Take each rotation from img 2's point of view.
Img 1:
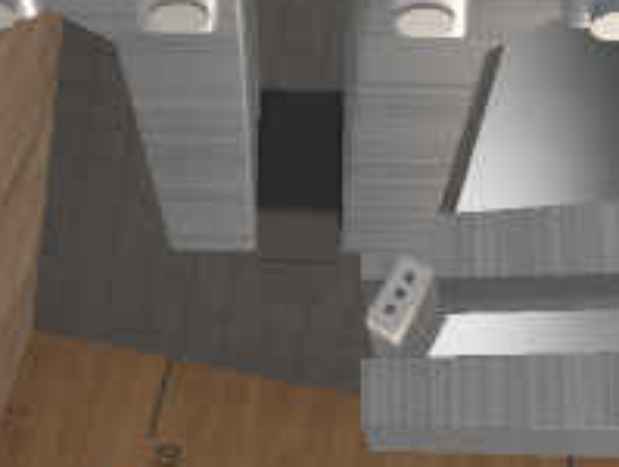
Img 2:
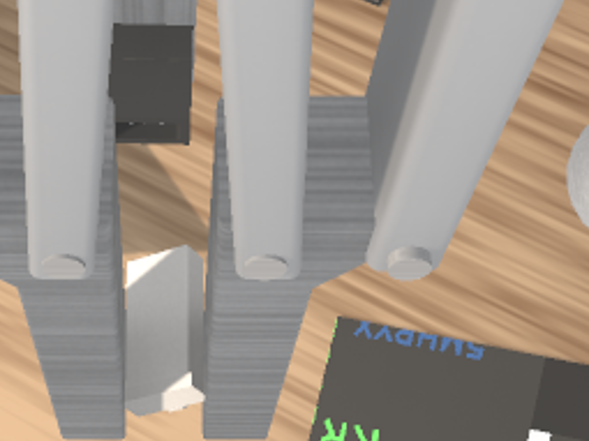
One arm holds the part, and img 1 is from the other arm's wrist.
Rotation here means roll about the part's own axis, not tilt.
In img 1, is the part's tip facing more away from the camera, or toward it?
Toward
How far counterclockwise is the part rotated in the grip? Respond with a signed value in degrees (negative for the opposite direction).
30.7
